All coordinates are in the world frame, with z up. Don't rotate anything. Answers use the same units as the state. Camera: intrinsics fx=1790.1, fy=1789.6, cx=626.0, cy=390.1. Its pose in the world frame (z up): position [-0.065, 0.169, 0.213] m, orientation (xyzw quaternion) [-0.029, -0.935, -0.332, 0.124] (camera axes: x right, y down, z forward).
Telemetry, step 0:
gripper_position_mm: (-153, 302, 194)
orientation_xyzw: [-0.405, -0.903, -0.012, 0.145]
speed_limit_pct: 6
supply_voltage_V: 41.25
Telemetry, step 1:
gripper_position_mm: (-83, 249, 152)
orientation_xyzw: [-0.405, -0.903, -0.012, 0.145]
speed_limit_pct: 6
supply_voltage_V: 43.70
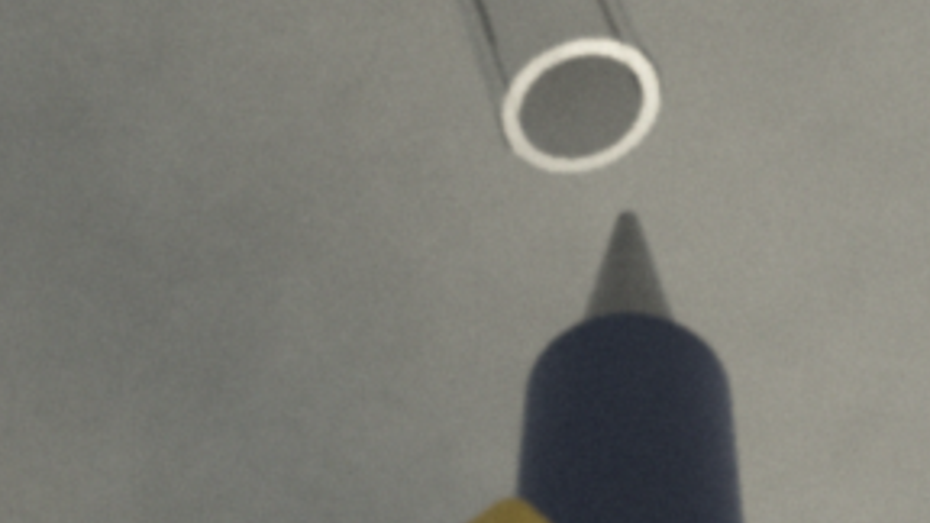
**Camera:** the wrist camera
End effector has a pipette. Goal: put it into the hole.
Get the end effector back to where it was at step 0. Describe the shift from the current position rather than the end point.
(-70, 53, 42)
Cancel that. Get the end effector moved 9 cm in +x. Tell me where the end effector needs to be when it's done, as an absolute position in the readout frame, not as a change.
(7, 249, 152)
